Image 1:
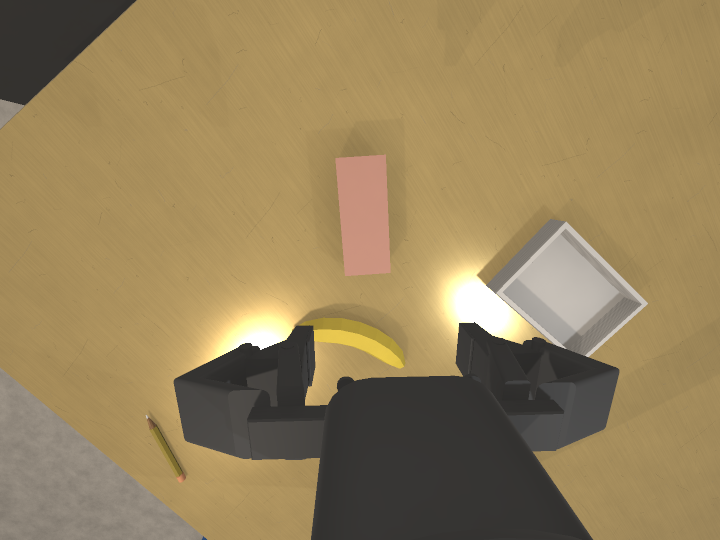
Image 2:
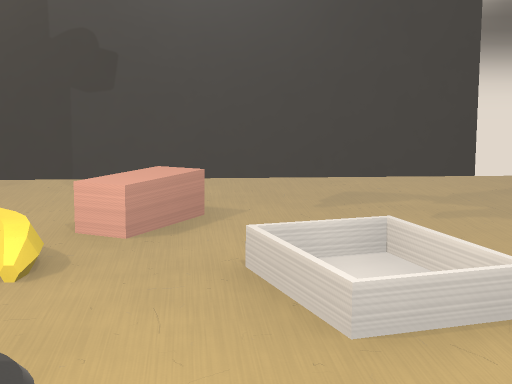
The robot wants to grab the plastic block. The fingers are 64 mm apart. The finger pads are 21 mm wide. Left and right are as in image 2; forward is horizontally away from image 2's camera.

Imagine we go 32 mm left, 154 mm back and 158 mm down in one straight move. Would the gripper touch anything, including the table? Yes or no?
No
